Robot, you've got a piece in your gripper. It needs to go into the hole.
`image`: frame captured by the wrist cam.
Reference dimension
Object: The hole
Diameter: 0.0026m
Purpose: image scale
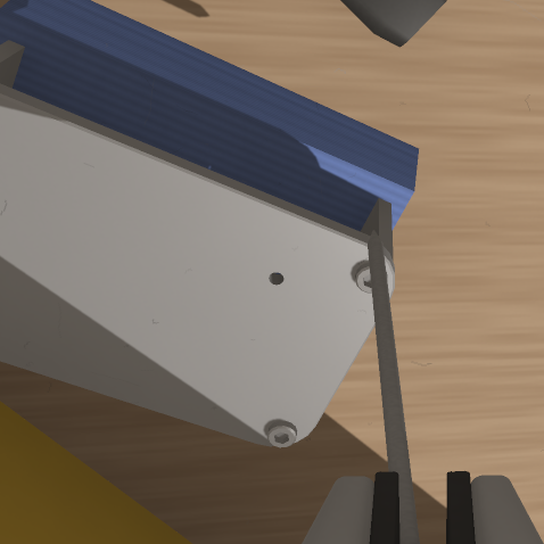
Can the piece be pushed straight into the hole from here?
No. Swing the piece's rear end 5° left and 5° to the near side, pivoting on its leading end. Move the piece 15.0 mm left and 18.2 mm to the far side. Then slide it straight in.
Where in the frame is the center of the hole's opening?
(276, 278)
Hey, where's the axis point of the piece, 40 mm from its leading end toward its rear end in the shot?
(396, 441)
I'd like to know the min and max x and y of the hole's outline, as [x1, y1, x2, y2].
[268, 272, 283, 284]
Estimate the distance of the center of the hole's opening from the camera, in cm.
13.6 cm
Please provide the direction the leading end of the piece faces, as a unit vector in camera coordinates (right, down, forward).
[-0.13, -0.50, 0.86]
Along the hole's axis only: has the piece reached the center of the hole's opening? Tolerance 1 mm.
no
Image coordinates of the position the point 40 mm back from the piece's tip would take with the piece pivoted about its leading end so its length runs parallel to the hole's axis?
(371, 417)
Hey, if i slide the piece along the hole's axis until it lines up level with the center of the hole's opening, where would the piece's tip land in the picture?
(374, 198)
